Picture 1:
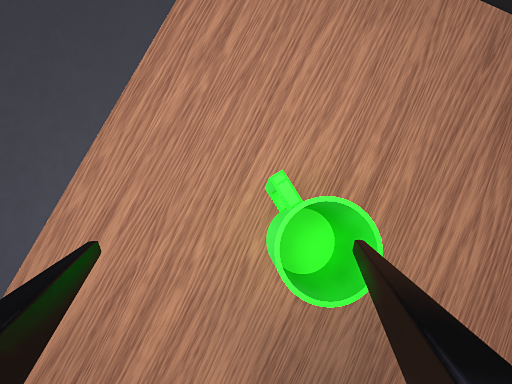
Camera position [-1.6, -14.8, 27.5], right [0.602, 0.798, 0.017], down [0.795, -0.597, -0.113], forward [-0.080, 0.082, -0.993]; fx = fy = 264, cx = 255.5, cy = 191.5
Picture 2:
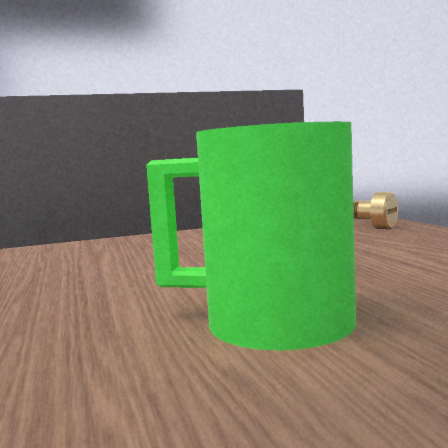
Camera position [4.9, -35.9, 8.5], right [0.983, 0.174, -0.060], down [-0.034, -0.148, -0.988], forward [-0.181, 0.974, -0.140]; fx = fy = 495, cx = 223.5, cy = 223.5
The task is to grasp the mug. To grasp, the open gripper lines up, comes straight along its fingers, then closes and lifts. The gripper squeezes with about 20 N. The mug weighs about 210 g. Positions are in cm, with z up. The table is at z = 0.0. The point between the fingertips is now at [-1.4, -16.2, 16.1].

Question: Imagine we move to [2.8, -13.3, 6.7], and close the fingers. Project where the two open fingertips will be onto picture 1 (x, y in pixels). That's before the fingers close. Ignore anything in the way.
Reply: [231, 255] and [369, 255]

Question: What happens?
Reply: It's held firmly, and lifts cleanly.
